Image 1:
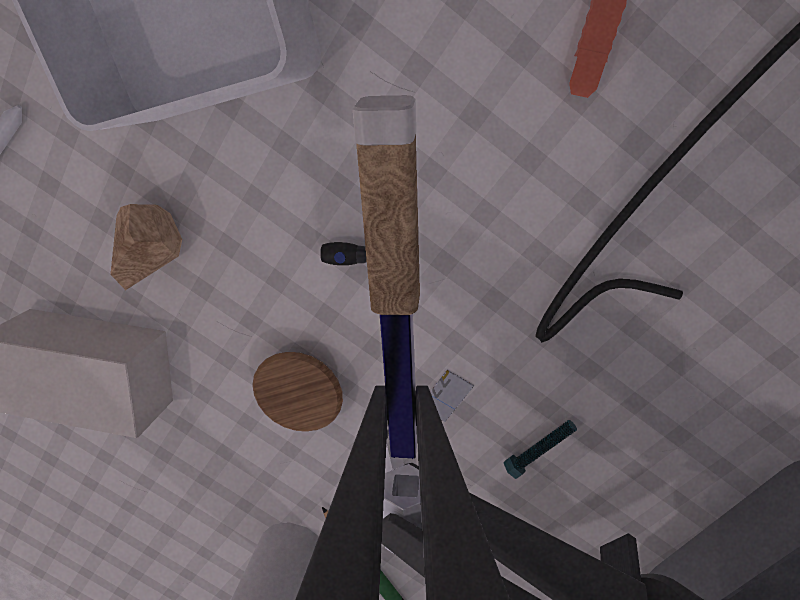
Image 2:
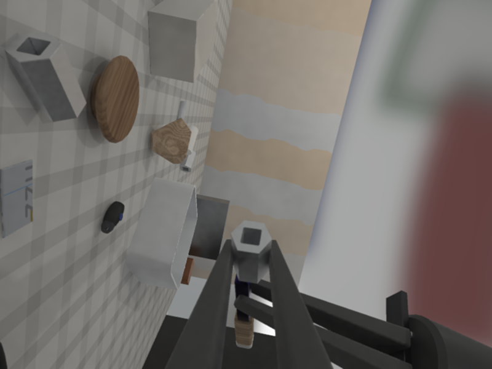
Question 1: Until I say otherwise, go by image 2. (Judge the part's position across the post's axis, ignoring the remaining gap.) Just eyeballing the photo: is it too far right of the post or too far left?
It's too far right.
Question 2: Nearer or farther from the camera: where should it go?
farther
